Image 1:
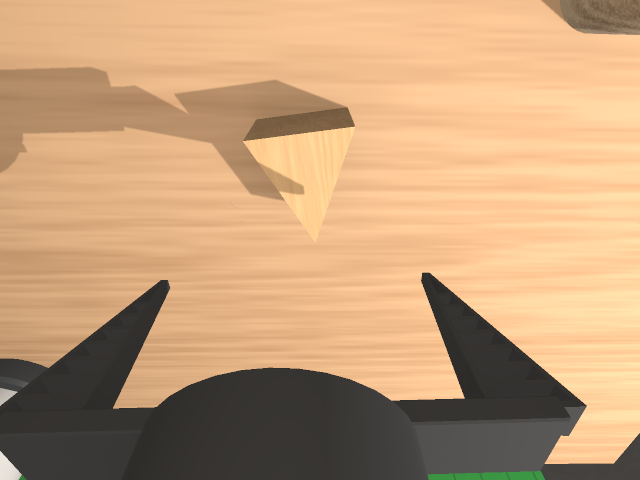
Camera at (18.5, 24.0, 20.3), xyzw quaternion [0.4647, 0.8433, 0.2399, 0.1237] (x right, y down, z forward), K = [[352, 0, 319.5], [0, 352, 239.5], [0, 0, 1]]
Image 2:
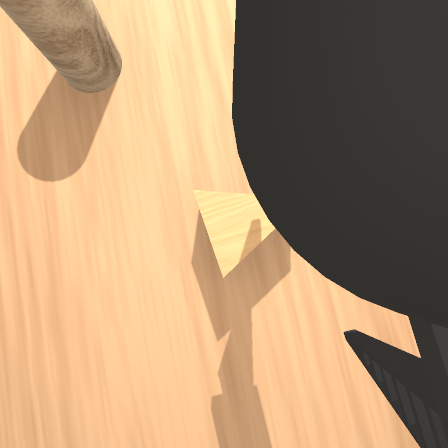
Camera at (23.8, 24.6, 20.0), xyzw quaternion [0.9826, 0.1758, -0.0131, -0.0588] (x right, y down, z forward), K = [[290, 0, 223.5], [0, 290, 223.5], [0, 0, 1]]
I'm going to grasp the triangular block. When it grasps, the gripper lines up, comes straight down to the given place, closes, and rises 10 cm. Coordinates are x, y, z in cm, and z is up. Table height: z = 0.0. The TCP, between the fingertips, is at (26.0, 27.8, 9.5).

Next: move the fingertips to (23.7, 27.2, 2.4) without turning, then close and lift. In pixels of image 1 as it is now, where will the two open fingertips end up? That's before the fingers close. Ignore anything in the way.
(220, 164) and (404, 159)

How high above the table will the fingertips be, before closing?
2.4 cm

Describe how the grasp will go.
It's held firmly, and lifts cleanly.

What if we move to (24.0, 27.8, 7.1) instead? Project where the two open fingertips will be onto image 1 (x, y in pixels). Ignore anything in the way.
(206, 215) and (438, 208)

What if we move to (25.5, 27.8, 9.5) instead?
(173, 274) and (430, 267)

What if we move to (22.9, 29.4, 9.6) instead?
(241, 245) and (513, 237)

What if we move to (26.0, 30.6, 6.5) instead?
(247, 268) and (449, 262)

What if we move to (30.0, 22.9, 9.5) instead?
(12, 299) and (259, 292)

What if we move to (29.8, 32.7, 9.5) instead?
(241, 382) and (446, 376)

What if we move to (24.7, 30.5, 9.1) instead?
(248, 284) and (490, 277)
